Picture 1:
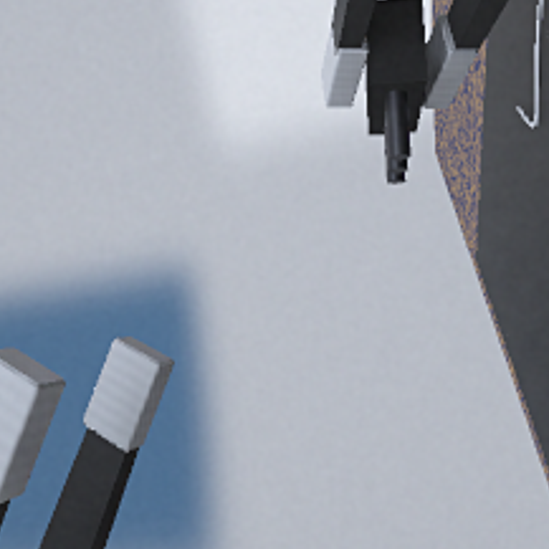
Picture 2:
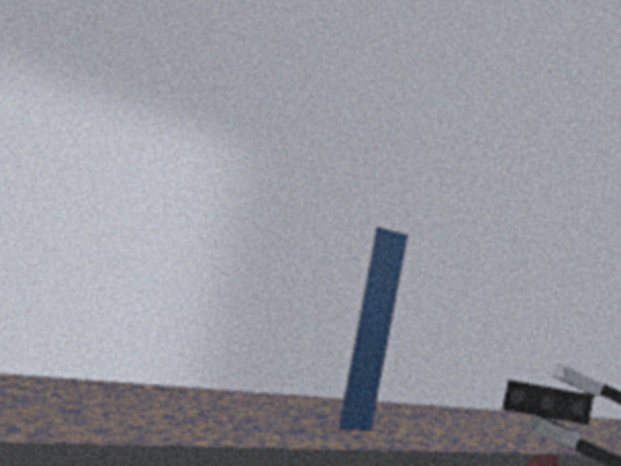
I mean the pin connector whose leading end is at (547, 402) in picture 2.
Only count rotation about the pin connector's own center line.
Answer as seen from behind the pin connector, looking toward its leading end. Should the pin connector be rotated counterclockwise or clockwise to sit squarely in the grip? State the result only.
counterclockwise
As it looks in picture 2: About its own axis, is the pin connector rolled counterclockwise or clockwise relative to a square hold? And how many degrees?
counterclockwise, 15 degrees
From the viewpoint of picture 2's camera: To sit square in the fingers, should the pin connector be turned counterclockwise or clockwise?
clockwise
